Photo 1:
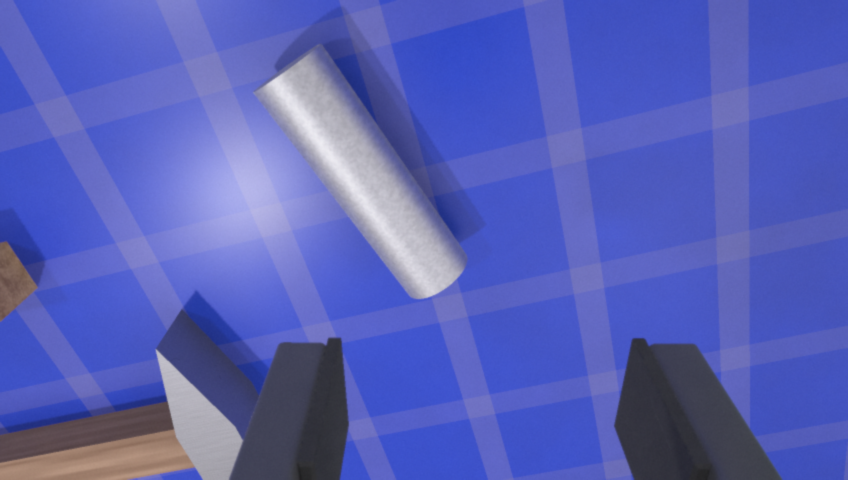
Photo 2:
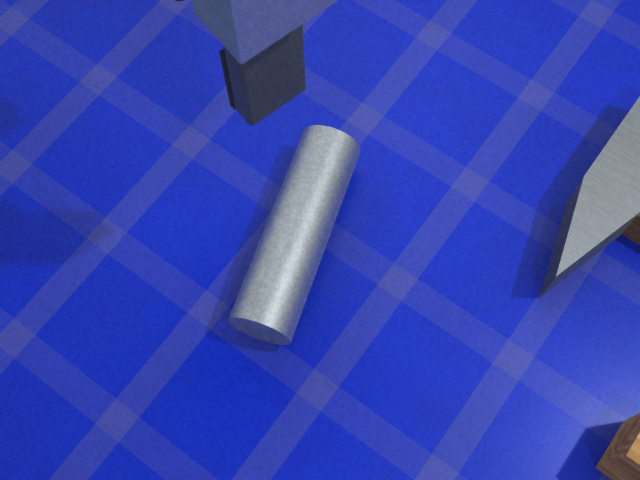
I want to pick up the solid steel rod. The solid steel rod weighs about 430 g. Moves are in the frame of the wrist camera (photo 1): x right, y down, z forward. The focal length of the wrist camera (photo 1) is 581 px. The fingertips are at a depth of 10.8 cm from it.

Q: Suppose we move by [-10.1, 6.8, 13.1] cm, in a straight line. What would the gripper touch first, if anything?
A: Nothing

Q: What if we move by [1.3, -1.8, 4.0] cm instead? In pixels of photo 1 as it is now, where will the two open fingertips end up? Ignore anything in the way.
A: [416, 273] and [618, 274]

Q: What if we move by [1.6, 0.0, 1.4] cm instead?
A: [430, 365] and [675, 366]
